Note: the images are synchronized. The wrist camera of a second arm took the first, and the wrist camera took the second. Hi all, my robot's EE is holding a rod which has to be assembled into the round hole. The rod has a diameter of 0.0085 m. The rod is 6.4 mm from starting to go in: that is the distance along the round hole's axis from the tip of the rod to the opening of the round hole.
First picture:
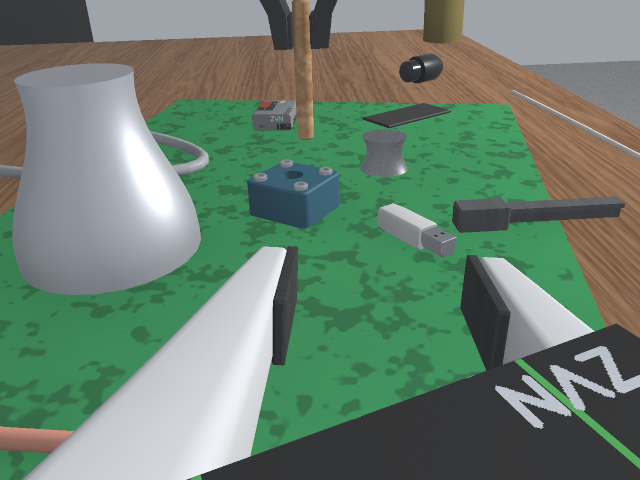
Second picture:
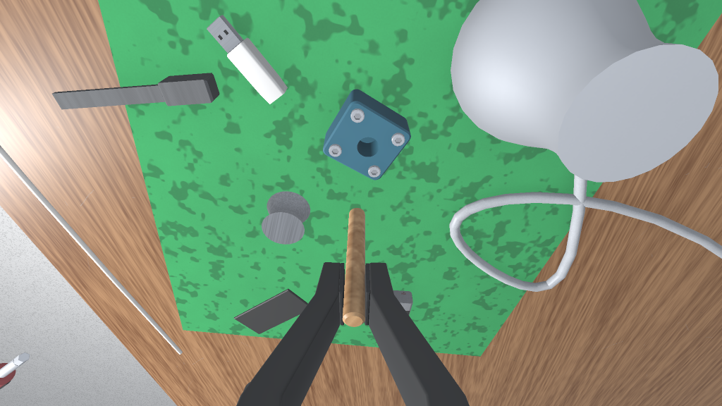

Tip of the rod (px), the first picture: x=305, y=137
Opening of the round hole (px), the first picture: x=291, y=174
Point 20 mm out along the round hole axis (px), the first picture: x=289, y=133
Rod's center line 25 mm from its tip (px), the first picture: x=303, y=90
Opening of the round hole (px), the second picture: x=368, y=147
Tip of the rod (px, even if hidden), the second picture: x=357, y=213
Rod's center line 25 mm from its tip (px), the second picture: x=356, y=244
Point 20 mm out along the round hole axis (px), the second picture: x=368, y=168
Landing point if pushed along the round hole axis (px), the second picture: x=357, y=206
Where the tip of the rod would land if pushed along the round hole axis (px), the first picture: x=306, y=149
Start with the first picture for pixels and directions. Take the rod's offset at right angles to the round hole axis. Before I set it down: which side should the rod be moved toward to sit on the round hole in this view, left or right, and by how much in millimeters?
Left, 7.7 millimeters
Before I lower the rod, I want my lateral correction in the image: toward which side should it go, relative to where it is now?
The left.
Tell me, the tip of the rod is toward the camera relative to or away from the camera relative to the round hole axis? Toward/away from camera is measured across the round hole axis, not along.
Away
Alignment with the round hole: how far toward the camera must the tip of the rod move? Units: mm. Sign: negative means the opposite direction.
35.4
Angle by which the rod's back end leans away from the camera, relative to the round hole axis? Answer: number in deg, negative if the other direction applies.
-2
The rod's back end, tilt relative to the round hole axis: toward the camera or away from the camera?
Toward
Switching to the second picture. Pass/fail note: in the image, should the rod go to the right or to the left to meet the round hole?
To the right
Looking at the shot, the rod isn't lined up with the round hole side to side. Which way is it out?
Left
